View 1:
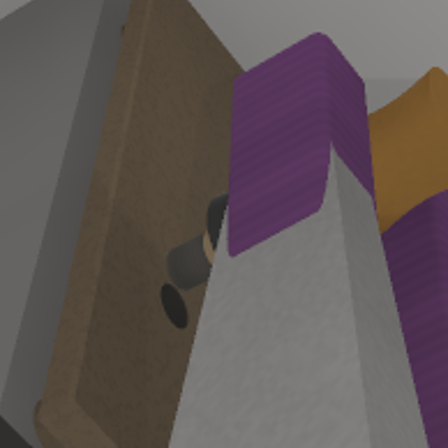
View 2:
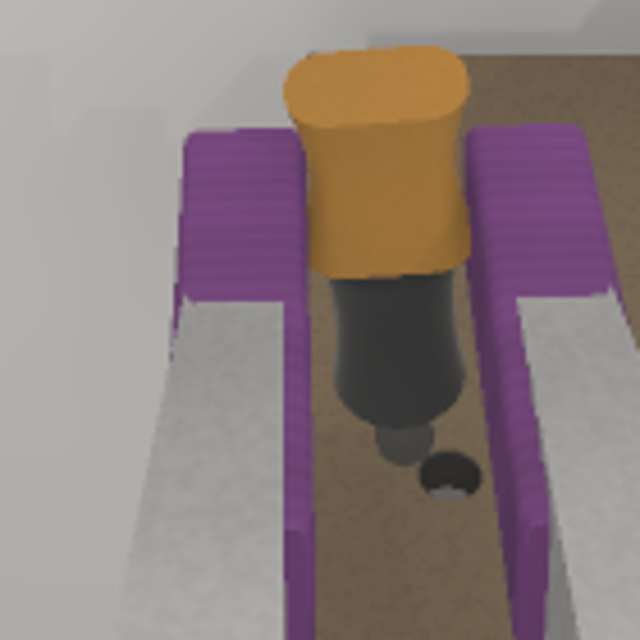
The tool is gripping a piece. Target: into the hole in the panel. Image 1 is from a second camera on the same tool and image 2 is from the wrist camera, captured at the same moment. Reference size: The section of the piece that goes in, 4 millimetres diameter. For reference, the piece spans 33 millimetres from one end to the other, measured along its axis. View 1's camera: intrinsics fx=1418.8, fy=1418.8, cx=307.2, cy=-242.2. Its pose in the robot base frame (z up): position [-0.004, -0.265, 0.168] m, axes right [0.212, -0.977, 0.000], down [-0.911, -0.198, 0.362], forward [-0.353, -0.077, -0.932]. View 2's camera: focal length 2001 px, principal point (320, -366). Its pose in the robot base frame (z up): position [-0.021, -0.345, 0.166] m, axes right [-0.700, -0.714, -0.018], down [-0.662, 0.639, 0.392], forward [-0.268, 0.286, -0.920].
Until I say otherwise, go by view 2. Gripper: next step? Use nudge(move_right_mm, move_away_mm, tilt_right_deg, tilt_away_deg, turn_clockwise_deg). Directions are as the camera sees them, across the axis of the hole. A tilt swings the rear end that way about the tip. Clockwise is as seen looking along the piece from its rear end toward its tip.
nudge(3.2, 0.0, 4, 8, 0)
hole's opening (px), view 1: (174, 306)
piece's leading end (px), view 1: (179, 270)
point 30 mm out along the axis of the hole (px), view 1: (439, 163)
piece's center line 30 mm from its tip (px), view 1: (436, 136)
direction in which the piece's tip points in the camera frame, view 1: [-0.79, 0.52, 0.34]
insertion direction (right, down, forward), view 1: [-0.83, 0.51, 0.20]
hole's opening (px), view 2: (449, 475)
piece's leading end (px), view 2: (405, 442)
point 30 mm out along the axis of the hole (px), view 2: (460, 120)
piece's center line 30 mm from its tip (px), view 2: (379, 124)
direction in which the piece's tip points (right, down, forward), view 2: [0.08, 0.86, 0.51]
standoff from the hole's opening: 2.8 mm
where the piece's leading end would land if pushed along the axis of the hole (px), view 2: (404, 473)
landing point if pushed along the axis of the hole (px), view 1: (155, 283)
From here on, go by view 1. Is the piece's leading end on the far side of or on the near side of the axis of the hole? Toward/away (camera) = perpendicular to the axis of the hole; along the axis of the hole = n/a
near side
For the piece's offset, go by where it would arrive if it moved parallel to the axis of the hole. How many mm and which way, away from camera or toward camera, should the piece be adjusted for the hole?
1.7 mm away from the camera.
